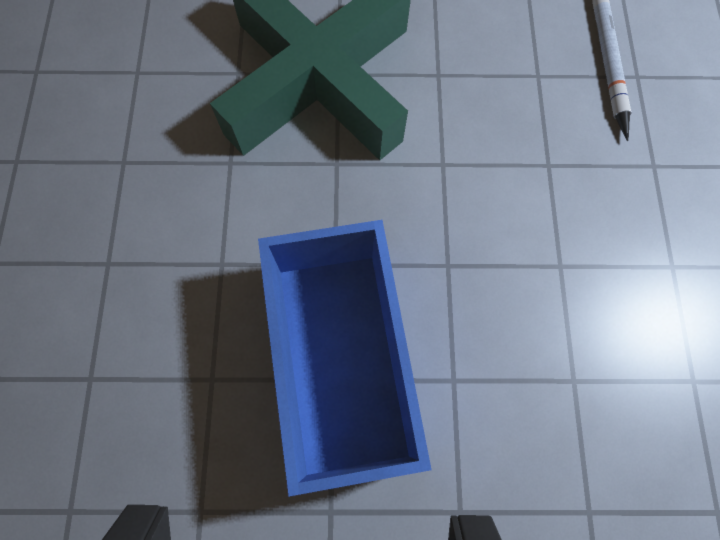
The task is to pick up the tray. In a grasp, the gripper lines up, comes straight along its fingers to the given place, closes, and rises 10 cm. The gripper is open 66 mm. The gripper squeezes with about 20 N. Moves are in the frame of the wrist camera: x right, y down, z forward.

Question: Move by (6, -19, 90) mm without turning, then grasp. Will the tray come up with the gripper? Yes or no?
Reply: Yes
